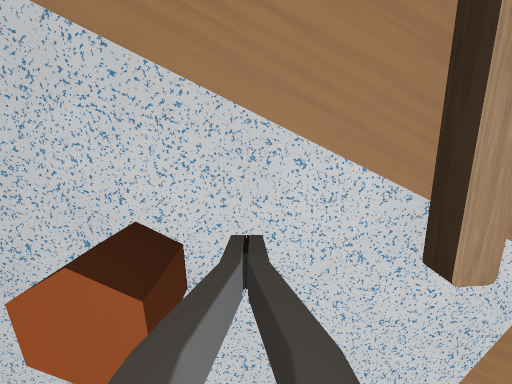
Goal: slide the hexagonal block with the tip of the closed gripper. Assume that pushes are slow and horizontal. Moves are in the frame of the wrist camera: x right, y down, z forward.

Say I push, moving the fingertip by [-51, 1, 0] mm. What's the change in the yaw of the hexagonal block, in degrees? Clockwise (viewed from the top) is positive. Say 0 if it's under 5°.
-12

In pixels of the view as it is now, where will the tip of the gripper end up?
[154, 252]

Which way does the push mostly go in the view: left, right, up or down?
left

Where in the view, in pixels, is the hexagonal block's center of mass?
[118, 294]

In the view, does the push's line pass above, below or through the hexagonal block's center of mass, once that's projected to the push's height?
Above it

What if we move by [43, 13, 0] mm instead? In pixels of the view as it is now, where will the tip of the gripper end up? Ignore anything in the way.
[324, 275]
